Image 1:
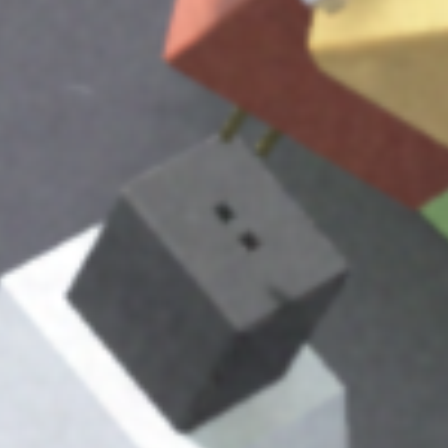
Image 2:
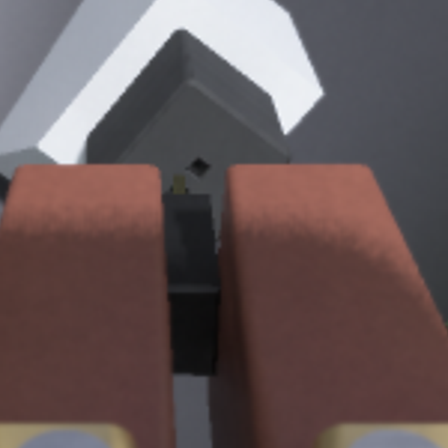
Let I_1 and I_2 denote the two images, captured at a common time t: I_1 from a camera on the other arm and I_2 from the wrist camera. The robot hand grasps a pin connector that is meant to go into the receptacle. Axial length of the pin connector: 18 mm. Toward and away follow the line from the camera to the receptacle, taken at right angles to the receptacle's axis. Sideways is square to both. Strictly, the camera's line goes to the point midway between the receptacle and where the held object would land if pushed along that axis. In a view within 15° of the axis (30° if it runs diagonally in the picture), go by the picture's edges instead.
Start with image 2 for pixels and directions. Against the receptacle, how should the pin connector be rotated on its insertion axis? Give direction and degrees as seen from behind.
Clockwise 38°

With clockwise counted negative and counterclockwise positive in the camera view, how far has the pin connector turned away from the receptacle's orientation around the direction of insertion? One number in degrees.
+38°

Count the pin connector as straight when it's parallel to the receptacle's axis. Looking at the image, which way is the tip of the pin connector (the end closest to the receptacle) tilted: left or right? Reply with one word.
right

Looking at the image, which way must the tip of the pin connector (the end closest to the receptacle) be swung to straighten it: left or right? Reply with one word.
left

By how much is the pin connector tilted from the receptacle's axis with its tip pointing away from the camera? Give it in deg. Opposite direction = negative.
-1

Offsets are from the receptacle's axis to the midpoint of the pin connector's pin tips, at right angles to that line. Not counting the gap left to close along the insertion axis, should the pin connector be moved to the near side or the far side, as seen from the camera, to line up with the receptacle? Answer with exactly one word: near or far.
far

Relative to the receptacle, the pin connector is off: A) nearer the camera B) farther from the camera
A

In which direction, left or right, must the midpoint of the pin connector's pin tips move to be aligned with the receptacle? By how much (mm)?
Right, 0.9 mm

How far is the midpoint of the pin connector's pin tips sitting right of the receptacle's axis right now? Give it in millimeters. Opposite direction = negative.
-0.9

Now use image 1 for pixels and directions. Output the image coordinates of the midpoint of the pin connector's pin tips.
[242, 144]

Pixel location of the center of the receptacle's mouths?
[239, 226]

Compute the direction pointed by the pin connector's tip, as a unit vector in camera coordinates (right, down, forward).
[-0.35, 0.58, 0.73]

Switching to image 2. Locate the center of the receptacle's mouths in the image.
[187, 181]

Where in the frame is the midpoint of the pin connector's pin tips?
[178, 196]

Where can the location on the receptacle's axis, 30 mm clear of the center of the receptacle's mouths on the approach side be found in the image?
[220, 390]

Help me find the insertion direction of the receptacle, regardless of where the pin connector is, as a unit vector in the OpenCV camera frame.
[0.00, -0.45, 0.89]

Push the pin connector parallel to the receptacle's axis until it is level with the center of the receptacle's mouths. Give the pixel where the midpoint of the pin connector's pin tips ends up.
[171, 146]

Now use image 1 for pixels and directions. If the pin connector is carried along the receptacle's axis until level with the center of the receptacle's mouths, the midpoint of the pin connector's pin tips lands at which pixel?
[194, 227]

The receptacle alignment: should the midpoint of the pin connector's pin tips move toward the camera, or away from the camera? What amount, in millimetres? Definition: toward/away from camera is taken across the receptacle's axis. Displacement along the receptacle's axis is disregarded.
Away, 2.0 mm

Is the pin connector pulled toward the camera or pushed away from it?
pulled
